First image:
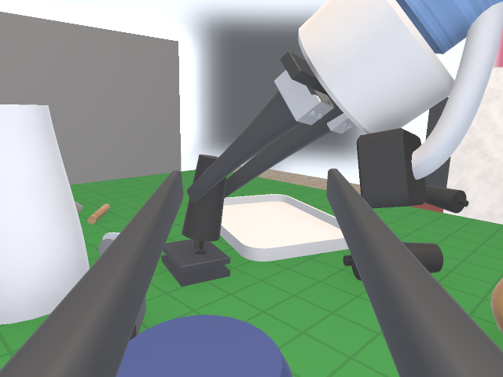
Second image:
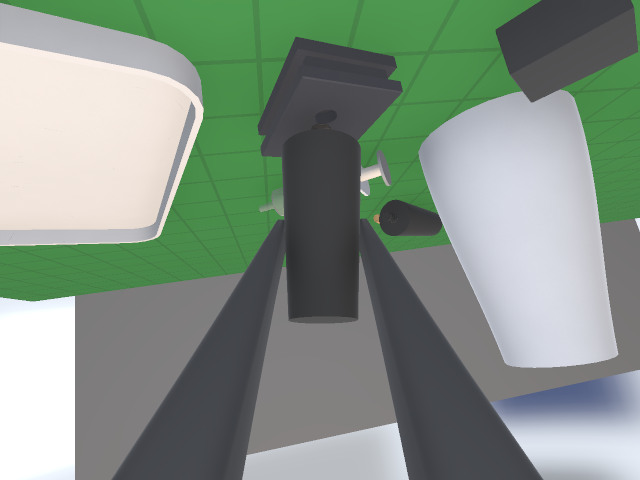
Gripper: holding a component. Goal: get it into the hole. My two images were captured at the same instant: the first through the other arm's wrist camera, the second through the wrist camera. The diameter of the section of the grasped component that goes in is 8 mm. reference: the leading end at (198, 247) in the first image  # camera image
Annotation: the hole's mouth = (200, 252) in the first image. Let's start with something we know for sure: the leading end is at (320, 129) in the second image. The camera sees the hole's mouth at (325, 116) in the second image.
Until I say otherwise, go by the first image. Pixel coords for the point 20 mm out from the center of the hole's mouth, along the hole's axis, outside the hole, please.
(200, 227)

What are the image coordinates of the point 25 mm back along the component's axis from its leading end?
(203, 216)

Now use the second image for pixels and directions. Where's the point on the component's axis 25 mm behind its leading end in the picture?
(321, 189)

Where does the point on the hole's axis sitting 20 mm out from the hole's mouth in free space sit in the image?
(335, 166)

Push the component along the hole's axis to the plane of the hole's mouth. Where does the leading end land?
(320, 124)

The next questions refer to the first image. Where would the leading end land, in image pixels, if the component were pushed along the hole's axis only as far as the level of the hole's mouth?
(198, 250)

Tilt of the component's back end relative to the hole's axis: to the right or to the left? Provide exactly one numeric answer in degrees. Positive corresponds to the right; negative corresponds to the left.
10

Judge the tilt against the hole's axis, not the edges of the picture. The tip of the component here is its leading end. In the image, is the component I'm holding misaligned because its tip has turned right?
No

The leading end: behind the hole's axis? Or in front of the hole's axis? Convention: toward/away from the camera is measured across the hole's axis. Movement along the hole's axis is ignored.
behind

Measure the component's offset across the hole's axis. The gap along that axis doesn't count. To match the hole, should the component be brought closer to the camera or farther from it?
Closer

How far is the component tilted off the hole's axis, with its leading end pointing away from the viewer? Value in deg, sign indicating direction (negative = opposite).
-3

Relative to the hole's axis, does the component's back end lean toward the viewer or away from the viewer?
away

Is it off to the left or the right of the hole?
left

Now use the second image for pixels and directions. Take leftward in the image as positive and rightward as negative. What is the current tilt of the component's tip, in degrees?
-8°

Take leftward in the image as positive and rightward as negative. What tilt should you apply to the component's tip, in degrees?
8°

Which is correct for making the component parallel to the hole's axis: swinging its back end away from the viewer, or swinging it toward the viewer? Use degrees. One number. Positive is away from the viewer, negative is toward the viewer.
6

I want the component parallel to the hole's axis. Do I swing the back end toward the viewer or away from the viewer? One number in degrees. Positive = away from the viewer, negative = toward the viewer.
6
